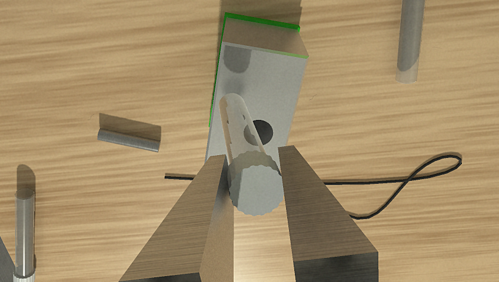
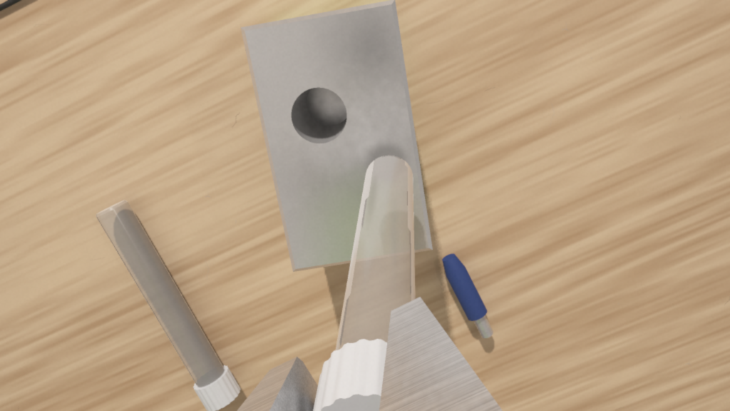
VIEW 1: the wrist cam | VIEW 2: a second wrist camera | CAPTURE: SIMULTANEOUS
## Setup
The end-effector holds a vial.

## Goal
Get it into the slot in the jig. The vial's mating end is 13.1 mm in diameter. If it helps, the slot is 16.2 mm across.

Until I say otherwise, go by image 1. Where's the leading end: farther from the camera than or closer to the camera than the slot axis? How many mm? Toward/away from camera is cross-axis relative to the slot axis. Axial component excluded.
closer, 21 mm
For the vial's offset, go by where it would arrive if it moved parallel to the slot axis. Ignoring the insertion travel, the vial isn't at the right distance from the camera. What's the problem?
It's too close to the camera.
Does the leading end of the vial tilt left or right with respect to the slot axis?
left
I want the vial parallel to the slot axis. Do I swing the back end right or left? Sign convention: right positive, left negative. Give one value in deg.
-6
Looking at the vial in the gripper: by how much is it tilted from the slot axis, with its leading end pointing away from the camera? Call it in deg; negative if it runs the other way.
9
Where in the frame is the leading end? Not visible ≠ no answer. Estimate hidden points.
(231, 105)
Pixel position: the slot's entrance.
(258, 133)
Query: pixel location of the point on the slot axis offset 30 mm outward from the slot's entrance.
(259, 161)
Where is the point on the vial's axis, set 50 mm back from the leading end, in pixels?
(241, 139)
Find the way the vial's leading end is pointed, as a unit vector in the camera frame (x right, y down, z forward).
[-0.12, -0.34, 0.93]
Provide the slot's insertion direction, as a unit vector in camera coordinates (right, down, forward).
[-0.01, -0.48, 0.88]
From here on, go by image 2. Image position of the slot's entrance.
(319, 115)
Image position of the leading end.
(389, 176)
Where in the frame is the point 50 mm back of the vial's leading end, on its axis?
(382, 269)
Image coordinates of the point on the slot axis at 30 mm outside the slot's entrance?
(308, 129)
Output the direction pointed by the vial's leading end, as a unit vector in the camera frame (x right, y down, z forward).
[0.07, -0.42, 0.90]
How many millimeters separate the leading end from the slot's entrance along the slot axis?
11 mm
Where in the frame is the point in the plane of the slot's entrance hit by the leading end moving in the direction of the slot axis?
(388, 168)
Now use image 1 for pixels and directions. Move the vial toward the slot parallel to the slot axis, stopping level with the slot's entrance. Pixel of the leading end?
(232, 96)
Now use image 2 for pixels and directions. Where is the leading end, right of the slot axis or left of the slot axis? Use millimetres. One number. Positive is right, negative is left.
20
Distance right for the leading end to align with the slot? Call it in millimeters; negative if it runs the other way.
-20
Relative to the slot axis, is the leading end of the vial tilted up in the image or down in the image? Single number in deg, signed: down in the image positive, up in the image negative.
-10
